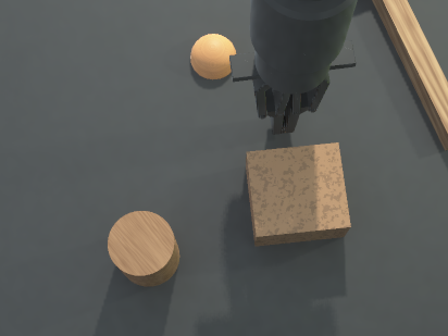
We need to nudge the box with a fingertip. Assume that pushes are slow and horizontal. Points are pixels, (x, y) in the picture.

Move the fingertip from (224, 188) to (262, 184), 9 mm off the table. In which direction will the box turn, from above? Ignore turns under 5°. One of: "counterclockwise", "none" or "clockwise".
clockwise
